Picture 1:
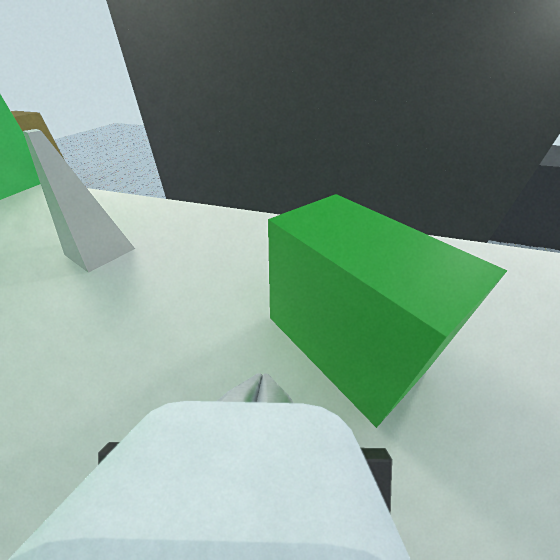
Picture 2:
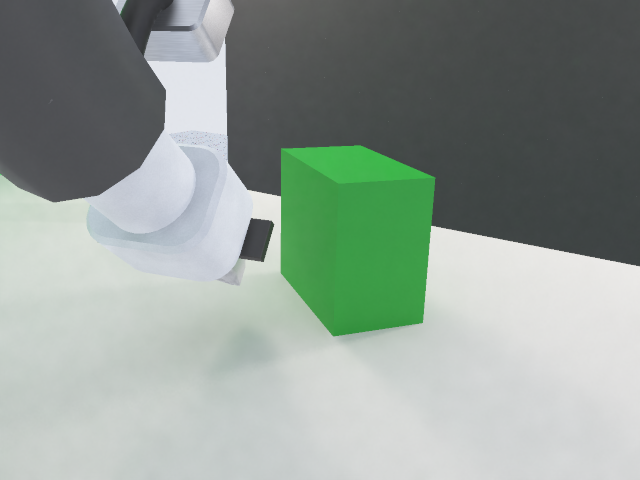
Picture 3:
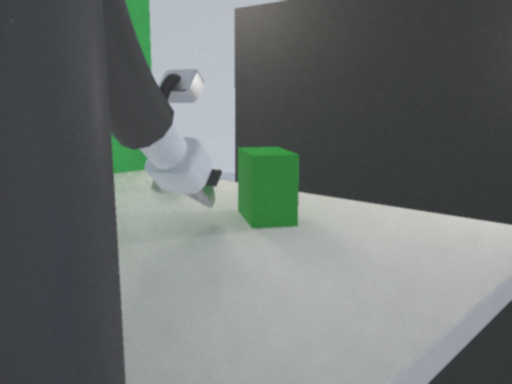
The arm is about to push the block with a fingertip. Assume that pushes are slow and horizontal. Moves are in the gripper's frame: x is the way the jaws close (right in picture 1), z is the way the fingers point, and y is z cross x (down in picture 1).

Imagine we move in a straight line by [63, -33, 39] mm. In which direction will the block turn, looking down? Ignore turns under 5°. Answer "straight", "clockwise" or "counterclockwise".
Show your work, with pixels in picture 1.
The push goes from [262, 384] to [350, 320].
In picture 1, it goes mostly right.
The center of mass is at [354, 301]. Projected to the push's height, it's at [347, 323].
The push's line passes through the center of mass.
Pushing right, through the center of mass, slides it with almost no turn.
Answer: straight
